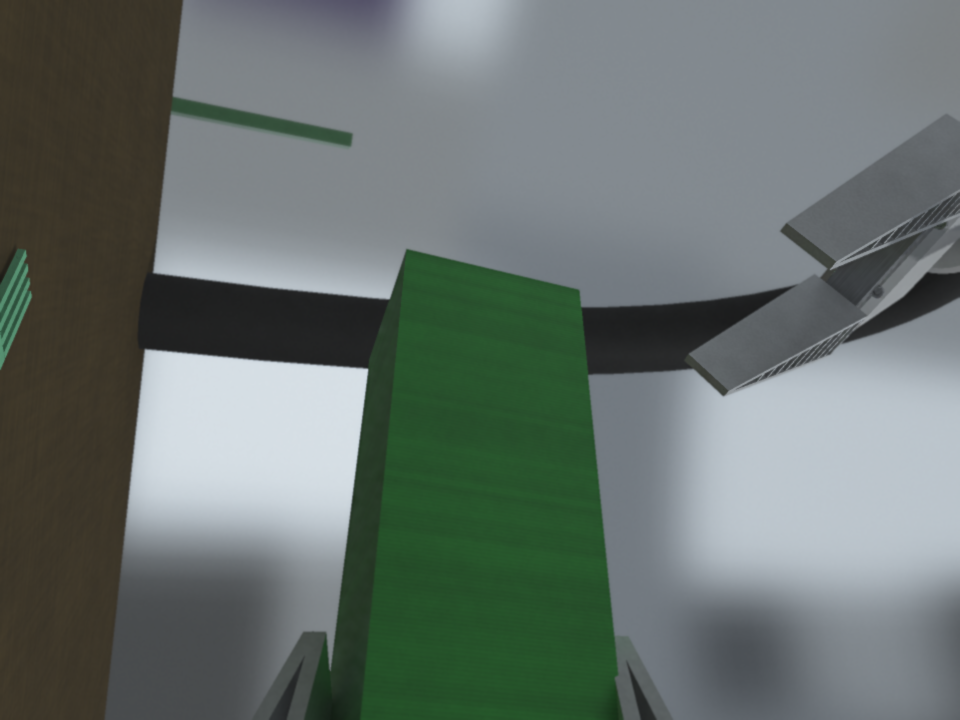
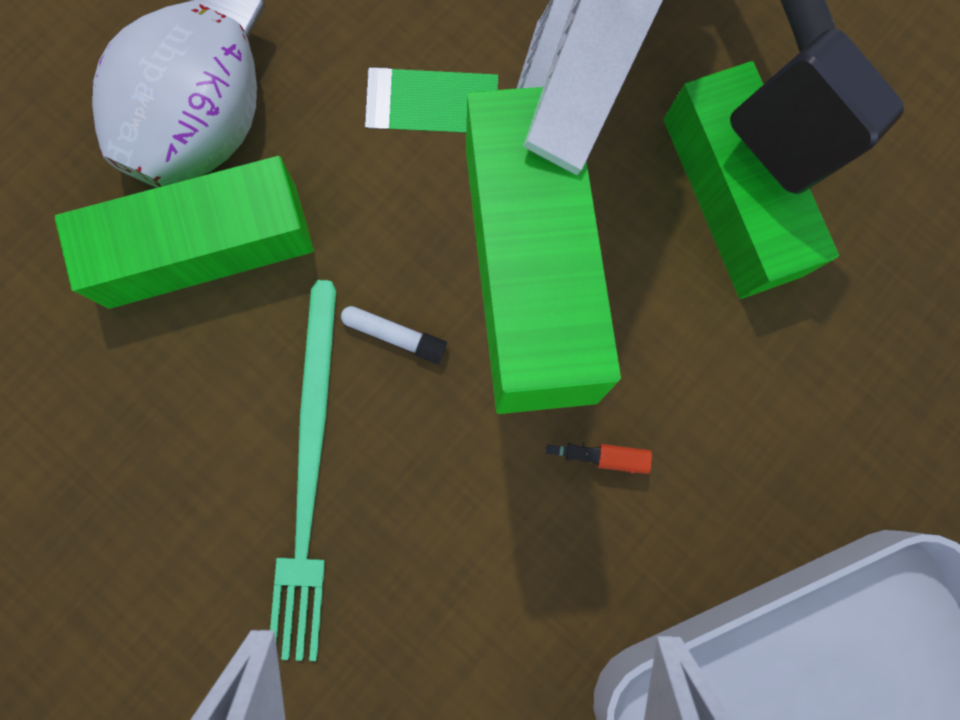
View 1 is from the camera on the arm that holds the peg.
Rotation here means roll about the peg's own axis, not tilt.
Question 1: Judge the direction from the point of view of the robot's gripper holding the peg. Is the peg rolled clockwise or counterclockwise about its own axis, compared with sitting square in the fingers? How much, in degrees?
Clockwise, 17°
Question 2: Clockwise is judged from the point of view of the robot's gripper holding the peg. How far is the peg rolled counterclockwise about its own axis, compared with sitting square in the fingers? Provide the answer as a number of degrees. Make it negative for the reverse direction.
-17
